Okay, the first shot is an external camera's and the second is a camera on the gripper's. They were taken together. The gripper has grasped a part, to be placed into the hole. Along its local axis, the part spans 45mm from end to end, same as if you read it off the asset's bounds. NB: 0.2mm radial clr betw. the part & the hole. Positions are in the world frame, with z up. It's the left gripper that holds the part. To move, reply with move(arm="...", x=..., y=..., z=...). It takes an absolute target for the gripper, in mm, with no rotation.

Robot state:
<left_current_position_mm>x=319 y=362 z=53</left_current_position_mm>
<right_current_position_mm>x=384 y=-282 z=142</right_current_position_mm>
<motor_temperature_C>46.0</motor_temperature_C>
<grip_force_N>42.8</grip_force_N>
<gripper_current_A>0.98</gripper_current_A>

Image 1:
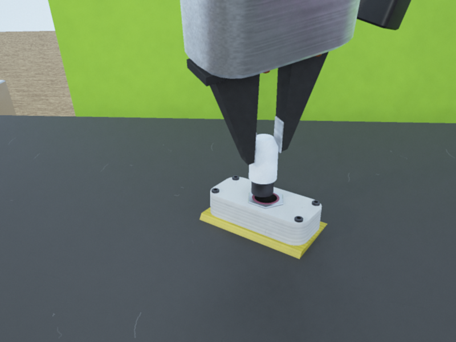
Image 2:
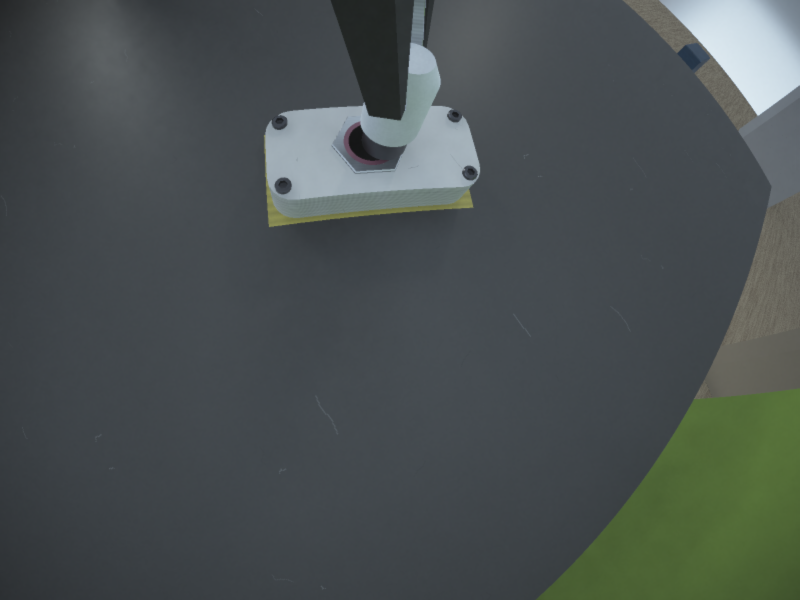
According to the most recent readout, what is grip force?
42.8 N

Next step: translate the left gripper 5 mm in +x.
move(arm="left", x=324, y=362, z=53)
